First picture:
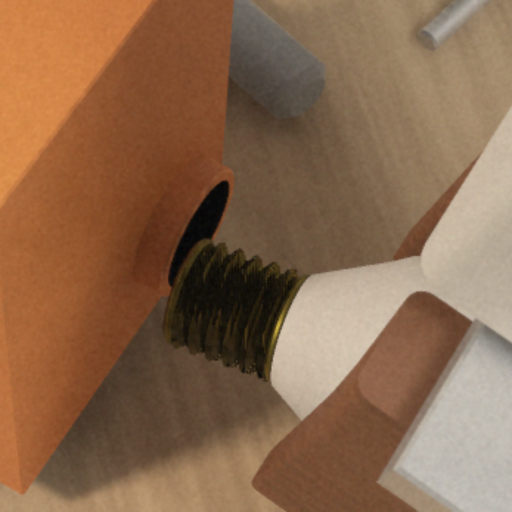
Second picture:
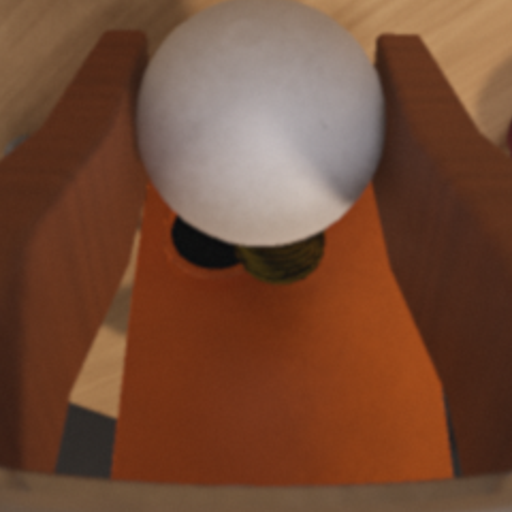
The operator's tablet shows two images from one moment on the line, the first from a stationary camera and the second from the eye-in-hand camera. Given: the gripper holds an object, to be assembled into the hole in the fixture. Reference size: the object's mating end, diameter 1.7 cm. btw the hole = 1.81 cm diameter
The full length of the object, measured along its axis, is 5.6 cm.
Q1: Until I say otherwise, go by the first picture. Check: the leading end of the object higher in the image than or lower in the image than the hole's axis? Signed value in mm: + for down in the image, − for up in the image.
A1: 8
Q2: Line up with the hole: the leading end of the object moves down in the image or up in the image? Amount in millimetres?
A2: Up, 8 mm
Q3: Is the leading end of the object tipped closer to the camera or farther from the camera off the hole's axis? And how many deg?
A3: Farther, 2°
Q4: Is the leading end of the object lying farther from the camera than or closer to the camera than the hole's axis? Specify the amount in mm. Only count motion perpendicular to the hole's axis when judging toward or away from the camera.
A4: Closer, 12 mm
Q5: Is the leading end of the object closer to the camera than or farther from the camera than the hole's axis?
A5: Closer
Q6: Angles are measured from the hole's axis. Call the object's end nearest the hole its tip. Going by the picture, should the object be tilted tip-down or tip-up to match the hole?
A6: tip-up
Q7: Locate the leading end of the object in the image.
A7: [185, 290]
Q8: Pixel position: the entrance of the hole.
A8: [199, 233]
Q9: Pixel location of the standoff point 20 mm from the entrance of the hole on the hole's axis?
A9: [316, 295]
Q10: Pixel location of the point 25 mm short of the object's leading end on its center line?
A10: [347, 350]
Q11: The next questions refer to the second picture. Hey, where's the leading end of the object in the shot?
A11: [281, 246]
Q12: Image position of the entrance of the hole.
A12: [216, 231]
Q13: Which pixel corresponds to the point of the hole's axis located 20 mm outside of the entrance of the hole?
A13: [211, 166]
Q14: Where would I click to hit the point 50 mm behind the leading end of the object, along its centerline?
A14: [251, 63]
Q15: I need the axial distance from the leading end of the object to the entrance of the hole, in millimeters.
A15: 5 mm
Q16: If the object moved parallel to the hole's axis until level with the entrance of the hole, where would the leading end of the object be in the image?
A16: [280, 261]
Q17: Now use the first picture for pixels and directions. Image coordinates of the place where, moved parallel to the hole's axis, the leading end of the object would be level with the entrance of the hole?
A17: [156, 274]
